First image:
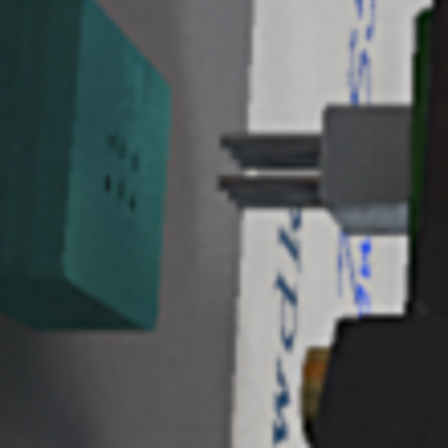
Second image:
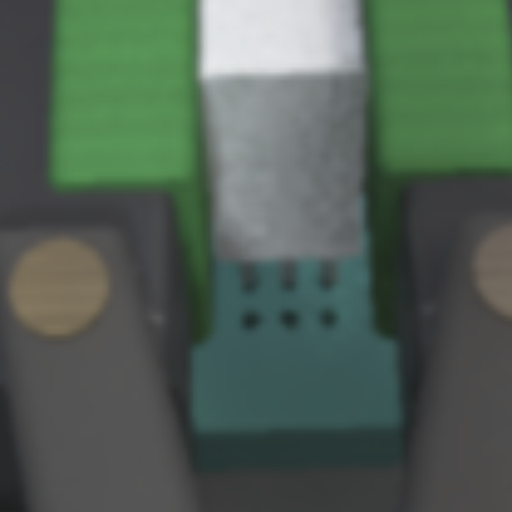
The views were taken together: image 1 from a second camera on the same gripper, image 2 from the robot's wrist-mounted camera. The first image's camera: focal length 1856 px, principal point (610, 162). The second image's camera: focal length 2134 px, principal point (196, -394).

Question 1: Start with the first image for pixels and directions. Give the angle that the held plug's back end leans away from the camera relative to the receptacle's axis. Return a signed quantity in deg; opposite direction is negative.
0.2

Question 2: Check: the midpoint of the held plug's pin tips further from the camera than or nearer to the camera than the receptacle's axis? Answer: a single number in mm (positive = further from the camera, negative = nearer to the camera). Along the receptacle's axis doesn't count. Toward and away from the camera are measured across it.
0

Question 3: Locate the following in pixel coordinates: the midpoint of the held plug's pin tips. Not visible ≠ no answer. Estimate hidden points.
(230, 172)

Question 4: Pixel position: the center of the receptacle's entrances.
(123, 172)

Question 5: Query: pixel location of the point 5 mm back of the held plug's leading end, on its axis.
(311, 172)

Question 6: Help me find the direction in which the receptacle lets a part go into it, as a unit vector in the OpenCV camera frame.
[-1.00, 0.01, 0.03]

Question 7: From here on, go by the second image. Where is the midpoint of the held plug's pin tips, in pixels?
(287, 257)

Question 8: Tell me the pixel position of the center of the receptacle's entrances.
(289, 299)

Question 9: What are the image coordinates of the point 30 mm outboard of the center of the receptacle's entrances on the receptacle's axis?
(280, 74)

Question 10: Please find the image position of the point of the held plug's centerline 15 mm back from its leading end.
(284, 146)

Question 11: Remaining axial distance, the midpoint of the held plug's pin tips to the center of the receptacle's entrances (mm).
7 mm

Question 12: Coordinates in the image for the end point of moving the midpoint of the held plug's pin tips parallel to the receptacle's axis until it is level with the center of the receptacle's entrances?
(289, 300)

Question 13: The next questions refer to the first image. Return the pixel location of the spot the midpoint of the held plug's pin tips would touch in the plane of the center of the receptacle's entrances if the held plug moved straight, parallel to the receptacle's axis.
(122, 173)

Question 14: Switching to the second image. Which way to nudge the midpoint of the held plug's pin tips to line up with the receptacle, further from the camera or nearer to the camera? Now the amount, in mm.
0 mm

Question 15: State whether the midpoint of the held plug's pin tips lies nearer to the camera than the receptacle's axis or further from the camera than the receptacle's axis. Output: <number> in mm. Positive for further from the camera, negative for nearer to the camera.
0
